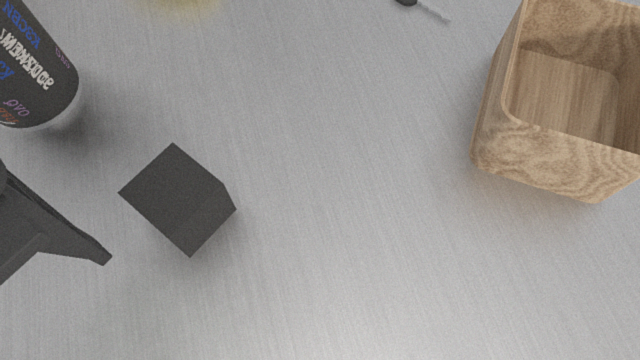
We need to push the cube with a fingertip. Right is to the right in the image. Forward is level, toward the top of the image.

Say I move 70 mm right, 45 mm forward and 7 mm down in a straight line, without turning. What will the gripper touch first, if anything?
The cube
